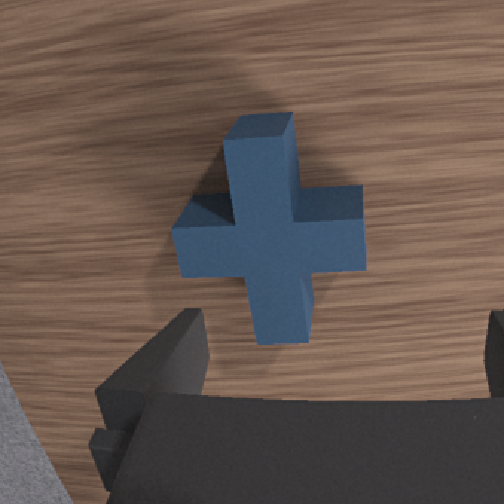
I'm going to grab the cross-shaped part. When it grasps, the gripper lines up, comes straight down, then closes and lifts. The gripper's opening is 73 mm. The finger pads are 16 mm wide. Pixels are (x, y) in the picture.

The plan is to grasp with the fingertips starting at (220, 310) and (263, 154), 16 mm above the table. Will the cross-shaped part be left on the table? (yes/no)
yes
